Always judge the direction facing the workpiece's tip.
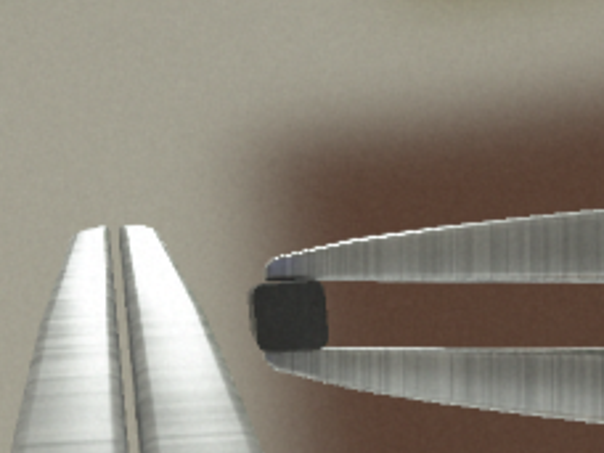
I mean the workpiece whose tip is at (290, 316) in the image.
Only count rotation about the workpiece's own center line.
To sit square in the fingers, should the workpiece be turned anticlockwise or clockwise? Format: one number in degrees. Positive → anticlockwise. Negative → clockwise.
-5

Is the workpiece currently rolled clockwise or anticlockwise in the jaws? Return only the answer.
Anticlockwise
